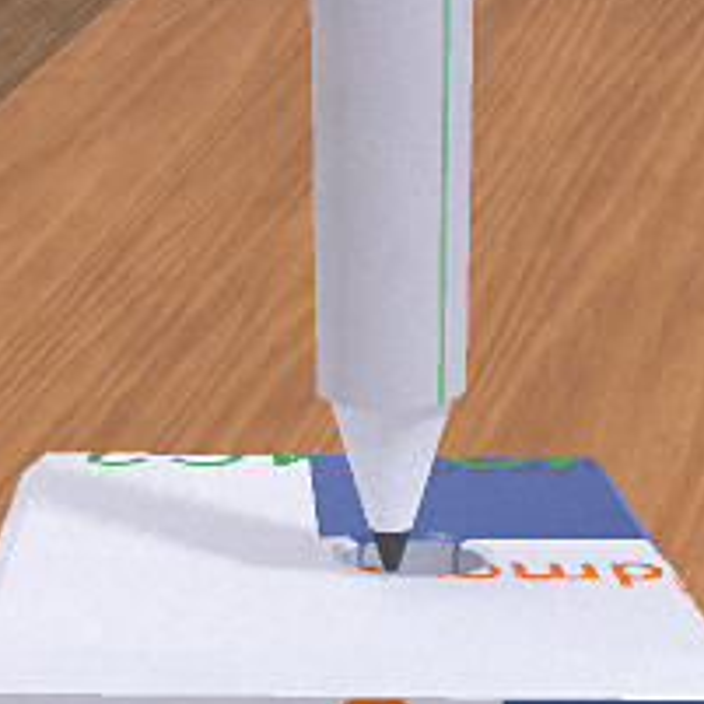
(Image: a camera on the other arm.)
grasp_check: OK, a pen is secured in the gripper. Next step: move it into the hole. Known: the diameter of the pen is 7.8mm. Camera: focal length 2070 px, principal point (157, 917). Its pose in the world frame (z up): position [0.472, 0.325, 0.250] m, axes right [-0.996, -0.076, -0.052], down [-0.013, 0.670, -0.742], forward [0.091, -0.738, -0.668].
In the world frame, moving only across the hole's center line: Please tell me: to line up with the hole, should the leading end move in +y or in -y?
-y

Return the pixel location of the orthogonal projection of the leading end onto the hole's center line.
(413, 544)

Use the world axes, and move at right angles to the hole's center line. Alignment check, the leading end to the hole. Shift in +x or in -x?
-x

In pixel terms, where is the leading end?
(390, 569)

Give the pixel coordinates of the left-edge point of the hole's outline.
(340, 550)

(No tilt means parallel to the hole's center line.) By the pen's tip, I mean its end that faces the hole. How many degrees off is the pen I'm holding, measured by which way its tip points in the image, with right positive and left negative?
2.6°

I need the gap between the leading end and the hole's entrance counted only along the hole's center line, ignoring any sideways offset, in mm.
0 mm

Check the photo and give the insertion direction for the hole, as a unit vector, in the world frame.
[0.03, 0.27, -0.96]

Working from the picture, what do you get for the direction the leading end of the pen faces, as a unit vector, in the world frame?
[-0.02, 0.21, -0.98]

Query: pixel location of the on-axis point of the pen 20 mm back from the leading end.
(391, 188)

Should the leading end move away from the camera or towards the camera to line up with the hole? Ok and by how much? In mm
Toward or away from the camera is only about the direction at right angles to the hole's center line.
away, 5 mm

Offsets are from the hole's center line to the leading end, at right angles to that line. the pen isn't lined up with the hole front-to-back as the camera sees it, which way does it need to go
back, away from the camera

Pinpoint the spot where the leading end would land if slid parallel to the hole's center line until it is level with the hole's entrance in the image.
(390, 578)

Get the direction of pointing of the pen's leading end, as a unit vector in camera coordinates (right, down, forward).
[0.05, 0.87, 0.50]

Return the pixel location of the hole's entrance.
(413, 552)

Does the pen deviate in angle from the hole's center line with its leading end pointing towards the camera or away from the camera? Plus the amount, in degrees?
away, 3.8 degrees

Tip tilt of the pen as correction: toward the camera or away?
As correction, the tip should be tilted 3.8° toward the camera.

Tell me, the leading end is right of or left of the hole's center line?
left

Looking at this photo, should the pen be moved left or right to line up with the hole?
It should be moved right.
